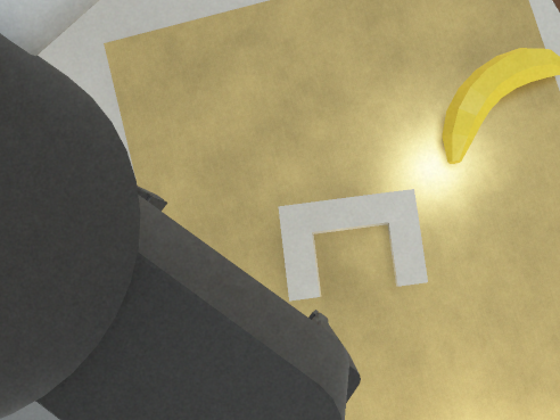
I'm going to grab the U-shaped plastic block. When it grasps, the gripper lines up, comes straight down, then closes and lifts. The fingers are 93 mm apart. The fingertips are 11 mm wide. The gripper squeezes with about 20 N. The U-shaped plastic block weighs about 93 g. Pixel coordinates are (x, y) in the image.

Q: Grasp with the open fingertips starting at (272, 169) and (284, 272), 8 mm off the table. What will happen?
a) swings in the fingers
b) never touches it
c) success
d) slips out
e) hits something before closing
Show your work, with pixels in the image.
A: Way in: a finger hits the U-shaped plastic block at (288, 273).
Answer: e
